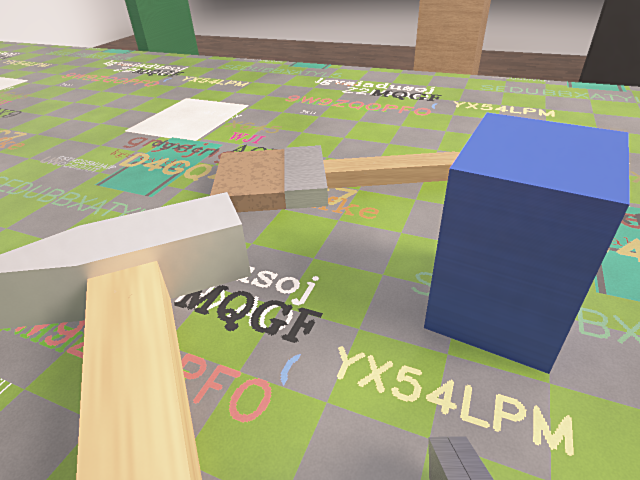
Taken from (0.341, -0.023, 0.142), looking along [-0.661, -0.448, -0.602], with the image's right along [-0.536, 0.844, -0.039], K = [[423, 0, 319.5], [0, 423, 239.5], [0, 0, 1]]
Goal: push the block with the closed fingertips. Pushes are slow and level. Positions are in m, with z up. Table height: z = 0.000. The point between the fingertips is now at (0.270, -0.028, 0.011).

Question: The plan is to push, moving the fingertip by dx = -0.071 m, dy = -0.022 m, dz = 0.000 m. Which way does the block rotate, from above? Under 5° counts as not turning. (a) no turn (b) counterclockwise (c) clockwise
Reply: c
